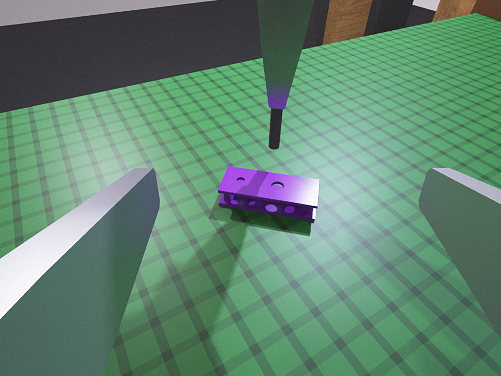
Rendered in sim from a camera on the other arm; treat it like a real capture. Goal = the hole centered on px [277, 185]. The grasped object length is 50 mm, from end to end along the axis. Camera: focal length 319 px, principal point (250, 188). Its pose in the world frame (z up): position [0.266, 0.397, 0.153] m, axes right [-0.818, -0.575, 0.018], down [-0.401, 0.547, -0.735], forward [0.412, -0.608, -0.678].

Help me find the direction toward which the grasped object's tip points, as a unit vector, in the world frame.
[0.01, -0.02, -1.00]
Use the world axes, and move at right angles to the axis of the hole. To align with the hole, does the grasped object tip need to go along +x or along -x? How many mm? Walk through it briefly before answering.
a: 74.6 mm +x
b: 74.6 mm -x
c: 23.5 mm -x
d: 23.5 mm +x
Move right ≈ 6.0 mm, along [-0.88, -0.48, 0.00]
Move to the far side ≈ -38.0 mm, along [0.48, -0.88, 0.00]
x: 6.0 × -0.88 + -38.0 × 0.48 = -23.5 mm
Answer: c
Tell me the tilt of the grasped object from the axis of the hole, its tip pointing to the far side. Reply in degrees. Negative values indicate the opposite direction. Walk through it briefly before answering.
Tip at (273, 146)
30 mm back along its center line: (276, 115)
If it were straight, that would be at (276, 115)
The difference has a component of 0.3 px to the near side
At about 0.64 px/mm, that's 0.3 / 0.64 = 0.5 mm
Its top leans asin(0.5 / 30) = 1° that way, so its tip points to the far side
Answer: 1
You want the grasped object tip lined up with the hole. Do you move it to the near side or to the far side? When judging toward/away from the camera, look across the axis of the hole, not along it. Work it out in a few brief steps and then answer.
Tip at (273, 146), hole at (277, 185)
Gap along the axis ≈ 10.5 mm
Pushed straight in, it lands at (273, 156)
Its miss has a component of 29.0 px to the far side
Scale that way ≈ 0.76 px/mm
Offset = 29.0 / 0.76 = 38.2 mm
Answer: Near side
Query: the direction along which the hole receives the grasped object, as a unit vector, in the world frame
[0.00, 0.00, -1.00]
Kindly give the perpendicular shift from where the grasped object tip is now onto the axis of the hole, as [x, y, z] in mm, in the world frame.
[-23.4, 30.6, 0.0]
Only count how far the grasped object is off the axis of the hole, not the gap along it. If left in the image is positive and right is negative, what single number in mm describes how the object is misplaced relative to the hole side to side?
+6.0 mm
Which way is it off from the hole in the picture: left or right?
Left
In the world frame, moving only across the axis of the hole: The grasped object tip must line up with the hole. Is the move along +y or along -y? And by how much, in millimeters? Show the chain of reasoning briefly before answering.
Move right ≈ 6.0 mm, along [-0.88, -0.48, 0.00]
Move to the far side ≈ -38.0 mm, along [0.48, -0.88, 0.00]
y: 6.0 × -0.48 + -38.0 × -0.88 = 30.6 mm
Answer: +y, 30.6 mm
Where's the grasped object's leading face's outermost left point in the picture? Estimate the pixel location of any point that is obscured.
(268, 145)
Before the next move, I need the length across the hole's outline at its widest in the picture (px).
12 px
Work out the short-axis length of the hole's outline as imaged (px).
8 px
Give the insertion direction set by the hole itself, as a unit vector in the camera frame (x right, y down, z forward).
[-0.02, 0.73, 0.68]
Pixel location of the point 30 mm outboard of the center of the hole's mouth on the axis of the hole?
(280, 155)
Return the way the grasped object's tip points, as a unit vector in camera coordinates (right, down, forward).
[-0.01, 0.72, 0.69]
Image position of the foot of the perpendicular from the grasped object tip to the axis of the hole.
(278, 175)
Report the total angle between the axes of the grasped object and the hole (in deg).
1 deg
